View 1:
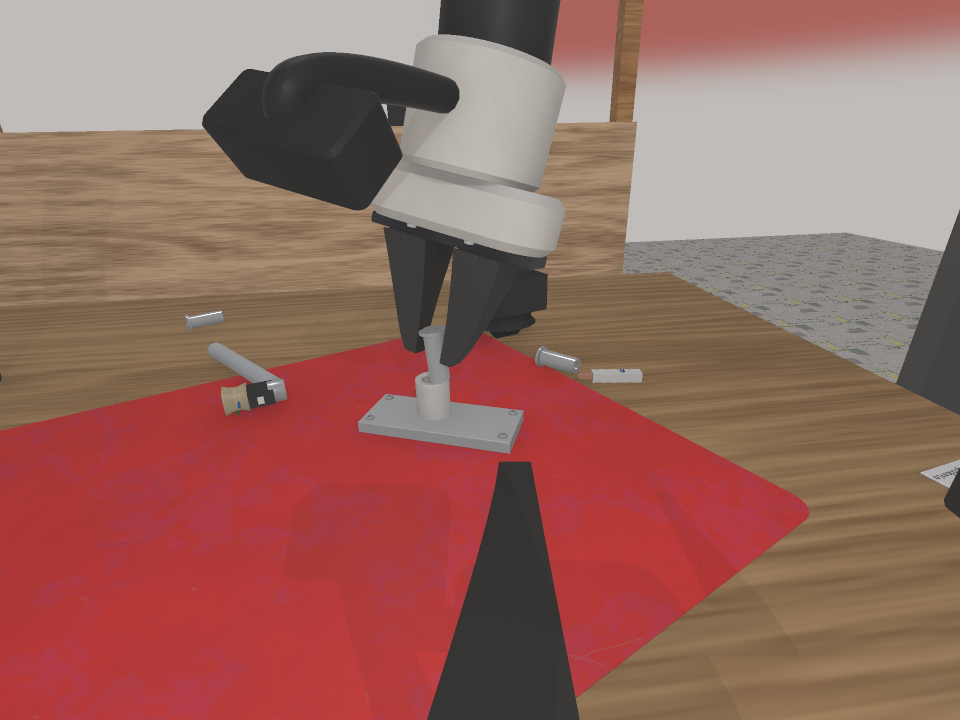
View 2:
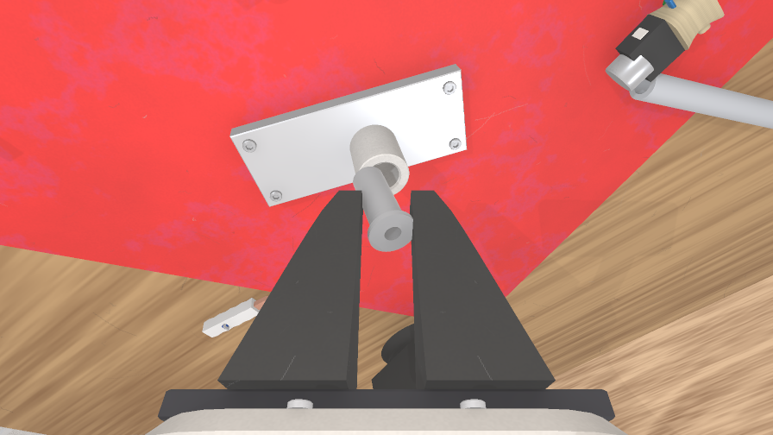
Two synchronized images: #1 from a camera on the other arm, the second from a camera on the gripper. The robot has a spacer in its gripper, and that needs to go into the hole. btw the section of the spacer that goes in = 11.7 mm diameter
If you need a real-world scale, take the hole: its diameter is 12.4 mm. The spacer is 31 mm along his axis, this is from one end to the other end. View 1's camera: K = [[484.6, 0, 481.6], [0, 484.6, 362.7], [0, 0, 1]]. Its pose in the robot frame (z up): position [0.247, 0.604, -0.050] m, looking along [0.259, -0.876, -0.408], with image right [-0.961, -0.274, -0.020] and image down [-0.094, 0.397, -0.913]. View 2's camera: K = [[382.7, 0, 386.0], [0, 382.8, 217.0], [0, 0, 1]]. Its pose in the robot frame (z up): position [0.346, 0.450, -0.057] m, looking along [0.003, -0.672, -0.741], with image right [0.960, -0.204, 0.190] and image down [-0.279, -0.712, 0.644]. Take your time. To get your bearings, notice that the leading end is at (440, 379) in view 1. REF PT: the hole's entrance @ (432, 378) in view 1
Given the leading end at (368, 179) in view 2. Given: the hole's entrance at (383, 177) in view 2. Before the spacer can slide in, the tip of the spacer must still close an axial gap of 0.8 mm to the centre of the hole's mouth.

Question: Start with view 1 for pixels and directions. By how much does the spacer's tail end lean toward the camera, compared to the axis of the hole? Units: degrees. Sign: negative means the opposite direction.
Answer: -3

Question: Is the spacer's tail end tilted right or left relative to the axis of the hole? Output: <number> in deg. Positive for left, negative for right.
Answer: 5

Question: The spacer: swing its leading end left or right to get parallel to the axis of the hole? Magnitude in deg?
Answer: Left, 5 deg

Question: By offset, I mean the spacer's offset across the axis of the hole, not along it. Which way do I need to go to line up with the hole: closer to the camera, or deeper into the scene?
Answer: Deeper into the scene.

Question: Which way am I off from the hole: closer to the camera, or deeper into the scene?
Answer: Closer to the camera.
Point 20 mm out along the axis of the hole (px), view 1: (429, 347)
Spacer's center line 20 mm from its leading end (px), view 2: (383, 212)
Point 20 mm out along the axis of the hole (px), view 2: (394, 210)
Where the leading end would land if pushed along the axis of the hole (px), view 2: (367, 178)
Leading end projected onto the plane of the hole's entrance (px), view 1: (440, 380)
